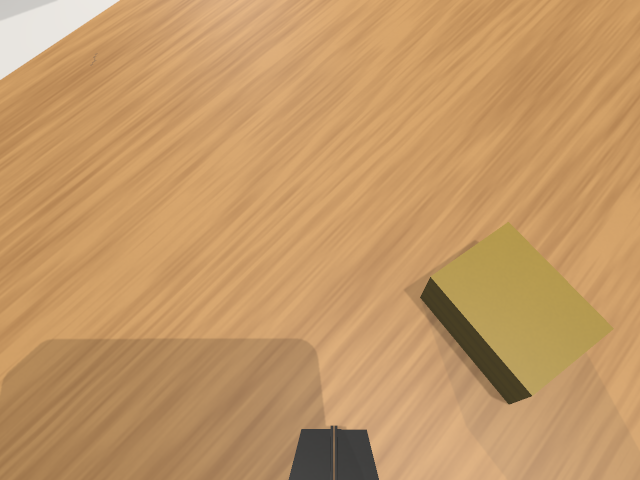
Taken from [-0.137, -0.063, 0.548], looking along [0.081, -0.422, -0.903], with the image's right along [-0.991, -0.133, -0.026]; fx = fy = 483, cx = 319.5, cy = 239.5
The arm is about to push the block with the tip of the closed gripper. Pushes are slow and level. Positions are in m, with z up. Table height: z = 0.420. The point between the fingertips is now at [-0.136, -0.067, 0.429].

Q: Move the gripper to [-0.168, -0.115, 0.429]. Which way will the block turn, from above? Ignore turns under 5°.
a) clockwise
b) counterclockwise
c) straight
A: a

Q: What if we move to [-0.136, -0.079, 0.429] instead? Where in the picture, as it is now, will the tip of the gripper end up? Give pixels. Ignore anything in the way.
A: [340, 394]

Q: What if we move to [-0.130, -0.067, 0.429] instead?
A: [307, 446]
